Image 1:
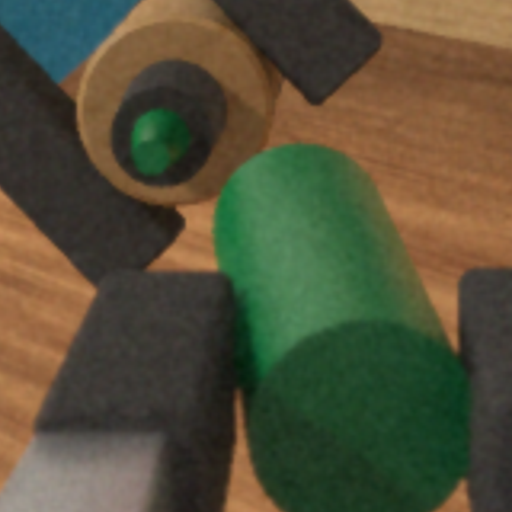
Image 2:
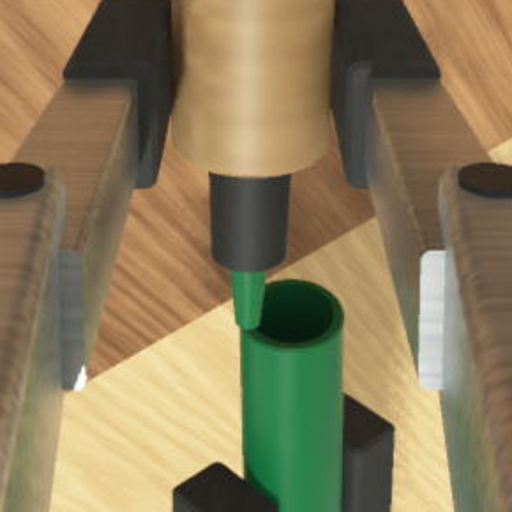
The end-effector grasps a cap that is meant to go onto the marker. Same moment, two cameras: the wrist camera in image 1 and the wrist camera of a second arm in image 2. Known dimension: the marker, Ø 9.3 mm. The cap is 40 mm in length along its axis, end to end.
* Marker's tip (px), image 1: [151, 157]
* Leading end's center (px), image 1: [299, 226]
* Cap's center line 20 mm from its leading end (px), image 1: [326, 312]
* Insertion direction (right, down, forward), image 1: [-0.04, -0.13, 0.99]
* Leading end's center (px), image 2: [291, 312]
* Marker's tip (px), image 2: [247, 322]
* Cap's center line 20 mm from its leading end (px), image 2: [292, 437]
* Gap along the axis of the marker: 5.9 mm
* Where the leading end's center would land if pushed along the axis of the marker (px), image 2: [292, 269]
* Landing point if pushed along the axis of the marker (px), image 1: [300, 210]
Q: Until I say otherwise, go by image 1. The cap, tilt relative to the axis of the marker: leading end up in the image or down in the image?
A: Up
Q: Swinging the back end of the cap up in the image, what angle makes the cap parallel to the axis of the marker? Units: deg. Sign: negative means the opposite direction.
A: +4.0
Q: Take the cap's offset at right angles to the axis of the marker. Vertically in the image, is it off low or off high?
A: Low
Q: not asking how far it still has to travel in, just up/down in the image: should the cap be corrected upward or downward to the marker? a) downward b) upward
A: b
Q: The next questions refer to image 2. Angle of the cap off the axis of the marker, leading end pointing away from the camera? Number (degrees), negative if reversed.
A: -7.3
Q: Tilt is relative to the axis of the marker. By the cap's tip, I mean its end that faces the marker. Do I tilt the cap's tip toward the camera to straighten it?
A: No.
